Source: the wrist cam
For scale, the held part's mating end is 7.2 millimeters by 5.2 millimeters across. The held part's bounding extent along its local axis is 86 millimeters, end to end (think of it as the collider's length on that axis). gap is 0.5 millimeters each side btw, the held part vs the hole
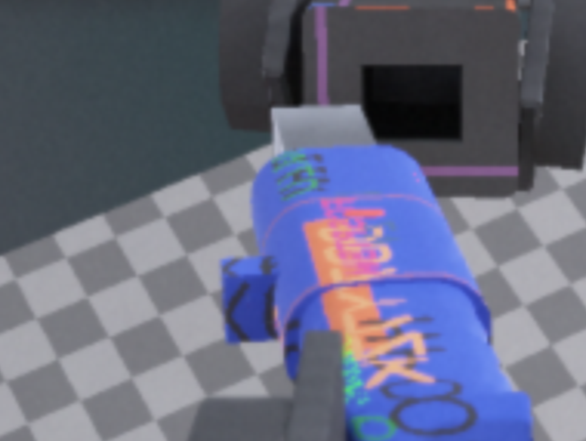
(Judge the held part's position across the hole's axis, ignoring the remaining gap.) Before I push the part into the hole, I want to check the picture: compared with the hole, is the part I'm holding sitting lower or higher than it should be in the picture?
lower

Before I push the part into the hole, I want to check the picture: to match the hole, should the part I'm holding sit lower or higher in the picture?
higher

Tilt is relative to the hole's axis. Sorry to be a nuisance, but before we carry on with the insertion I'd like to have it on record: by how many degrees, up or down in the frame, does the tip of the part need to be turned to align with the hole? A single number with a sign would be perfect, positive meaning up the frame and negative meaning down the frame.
-6°

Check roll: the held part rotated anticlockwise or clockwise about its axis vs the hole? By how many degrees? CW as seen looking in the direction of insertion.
0°

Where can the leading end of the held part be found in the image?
(315, 135)

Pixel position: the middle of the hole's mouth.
(411, 104)

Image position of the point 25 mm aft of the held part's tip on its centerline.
(354, 245)

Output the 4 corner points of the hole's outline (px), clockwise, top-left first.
(362, 66), (461, 67), (460, 141), (363, 140)

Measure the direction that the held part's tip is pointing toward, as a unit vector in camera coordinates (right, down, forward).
[-0.20, -0.47, 0.86]

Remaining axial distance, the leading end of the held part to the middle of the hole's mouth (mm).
Can't tell exactly from nearly end-on: about 0 to 14 mm. A look from the side would settle it.

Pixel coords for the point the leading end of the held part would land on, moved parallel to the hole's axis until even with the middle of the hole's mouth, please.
(318, 129)

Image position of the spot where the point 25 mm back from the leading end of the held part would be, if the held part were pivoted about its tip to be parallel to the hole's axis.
(286, 211)

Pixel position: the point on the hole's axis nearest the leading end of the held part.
(410, 109)
